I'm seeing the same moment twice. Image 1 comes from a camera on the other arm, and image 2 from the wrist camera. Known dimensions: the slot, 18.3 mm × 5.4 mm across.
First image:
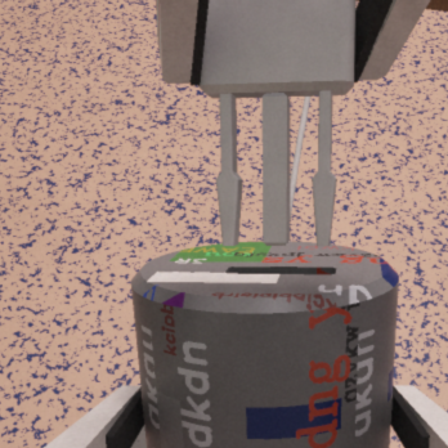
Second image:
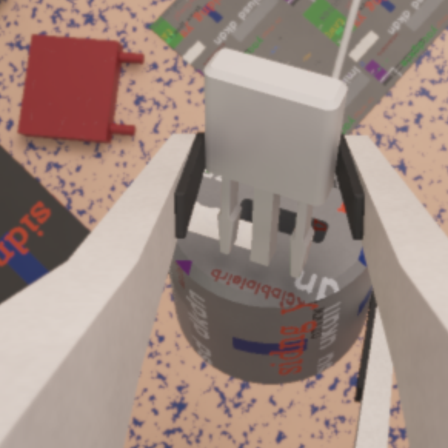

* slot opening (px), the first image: (280, 270)
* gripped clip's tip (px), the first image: (276, 245)
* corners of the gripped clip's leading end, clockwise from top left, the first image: (222, 245), (227, 244), (330, 244), (328, 246)
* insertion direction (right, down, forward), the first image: [0.02, 0.92, 0.39]
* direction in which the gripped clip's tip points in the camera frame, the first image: [0.01, 0.97, 0.26]
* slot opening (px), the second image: (282, 220)
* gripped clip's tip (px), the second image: (263, 256)
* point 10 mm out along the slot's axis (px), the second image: (282, 190)
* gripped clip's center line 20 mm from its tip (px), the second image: (268, 180)
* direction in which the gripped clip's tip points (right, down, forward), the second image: [-0.05, 0.74, 0.68]
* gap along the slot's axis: 6.8 mm
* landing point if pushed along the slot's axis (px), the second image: (263, 276)
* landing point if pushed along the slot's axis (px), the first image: (277, 290)
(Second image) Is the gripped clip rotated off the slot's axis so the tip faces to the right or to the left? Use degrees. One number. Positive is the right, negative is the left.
-2
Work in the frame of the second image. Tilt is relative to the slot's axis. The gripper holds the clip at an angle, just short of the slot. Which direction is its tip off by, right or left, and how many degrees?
Left, 2 degrees
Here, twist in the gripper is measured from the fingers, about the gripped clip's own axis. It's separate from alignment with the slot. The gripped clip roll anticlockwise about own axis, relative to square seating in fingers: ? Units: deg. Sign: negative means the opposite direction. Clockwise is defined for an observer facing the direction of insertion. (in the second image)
-21
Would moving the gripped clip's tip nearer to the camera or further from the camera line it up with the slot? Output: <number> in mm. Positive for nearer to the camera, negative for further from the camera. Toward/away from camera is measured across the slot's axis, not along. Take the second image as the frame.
-12.5
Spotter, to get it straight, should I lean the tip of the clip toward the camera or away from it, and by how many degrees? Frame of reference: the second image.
Away from the camera, 7°
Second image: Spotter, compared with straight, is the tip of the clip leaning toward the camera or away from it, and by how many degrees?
Toward the camera, 7°
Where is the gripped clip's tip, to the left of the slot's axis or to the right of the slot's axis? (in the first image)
left
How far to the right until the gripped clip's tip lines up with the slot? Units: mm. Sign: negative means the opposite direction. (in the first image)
+0.6
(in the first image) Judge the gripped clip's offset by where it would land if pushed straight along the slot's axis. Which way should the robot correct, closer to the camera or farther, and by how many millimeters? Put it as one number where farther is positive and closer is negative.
+13.0 mm
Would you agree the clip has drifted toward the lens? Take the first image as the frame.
Yes
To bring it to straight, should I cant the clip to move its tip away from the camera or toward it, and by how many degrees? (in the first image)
Tip away from the camera, 8°
